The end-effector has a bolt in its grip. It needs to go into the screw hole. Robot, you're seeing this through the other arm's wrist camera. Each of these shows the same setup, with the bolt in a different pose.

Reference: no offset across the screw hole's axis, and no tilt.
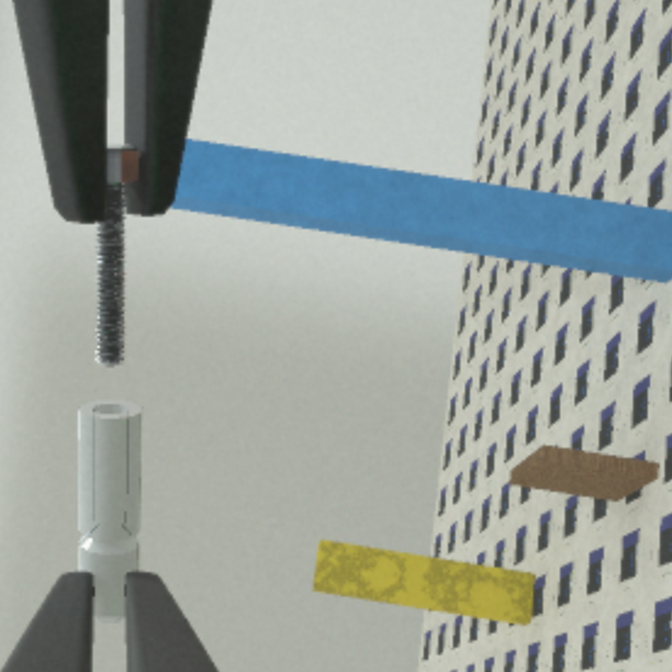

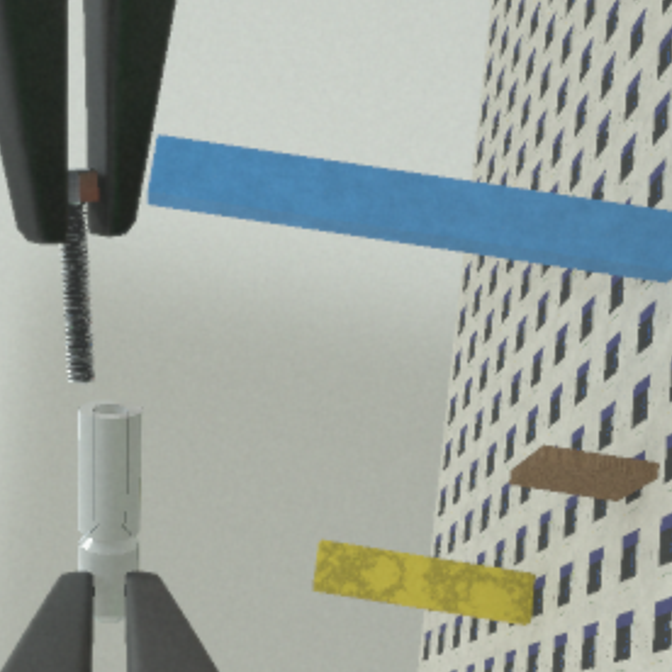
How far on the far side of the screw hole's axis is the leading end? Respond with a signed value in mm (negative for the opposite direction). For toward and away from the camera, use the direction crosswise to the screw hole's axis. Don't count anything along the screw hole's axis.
1

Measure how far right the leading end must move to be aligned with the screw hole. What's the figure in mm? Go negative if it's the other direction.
3

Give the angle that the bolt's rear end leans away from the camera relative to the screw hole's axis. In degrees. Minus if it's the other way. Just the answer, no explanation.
3.3
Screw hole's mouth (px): (110, 409)

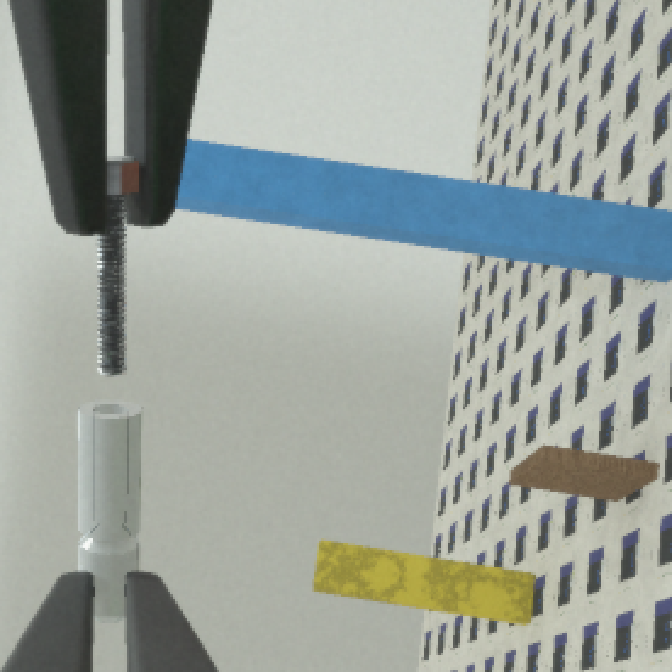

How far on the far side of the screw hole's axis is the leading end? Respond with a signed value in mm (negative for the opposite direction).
0

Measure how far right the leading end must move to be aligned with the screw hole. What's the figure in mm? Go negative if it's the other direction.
0

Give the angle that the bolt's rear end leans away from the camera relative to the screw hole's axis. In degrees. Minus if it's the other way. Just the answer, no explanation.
-0.1
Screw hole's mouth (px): (110, 409)

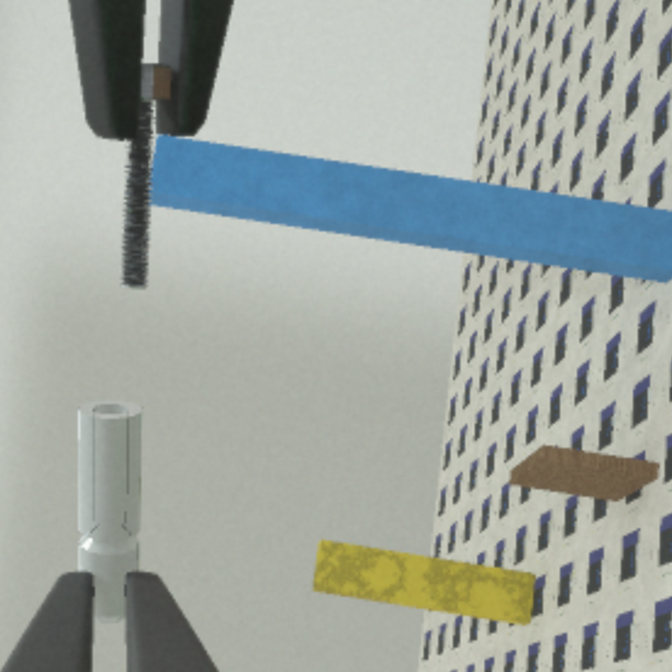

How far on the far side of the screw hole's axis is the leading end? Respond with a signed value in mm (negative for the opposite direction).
3

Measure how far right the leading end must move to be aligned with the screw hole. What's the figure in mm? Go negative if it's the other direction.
-2

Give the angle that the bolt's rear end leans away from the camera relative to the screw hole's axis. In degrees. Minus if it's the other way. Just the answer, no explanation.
1.8
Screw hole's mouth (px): (110, 409)
